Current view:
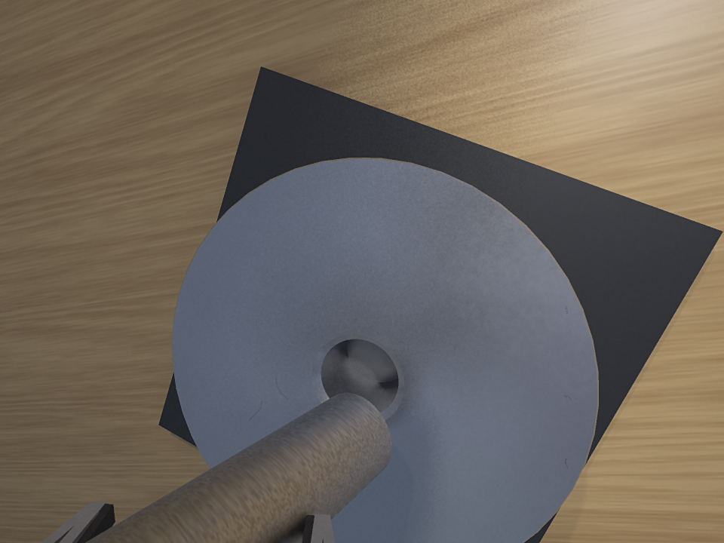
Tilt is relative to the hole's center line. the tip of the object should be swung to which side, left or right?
left

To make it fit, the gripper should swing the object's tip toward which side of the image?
Left

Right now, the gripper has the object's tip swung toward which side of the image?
Right

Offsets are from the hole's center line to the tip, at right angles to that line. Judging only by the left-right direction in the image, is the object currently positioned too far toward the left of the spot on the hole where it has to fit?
No

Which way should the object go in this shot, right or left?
It should go left.

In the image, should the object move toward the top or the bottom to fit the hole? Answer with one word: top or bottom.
top

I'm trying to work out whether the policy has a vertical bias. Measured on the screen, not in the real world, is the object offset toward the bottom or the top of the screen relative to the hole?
Bottom
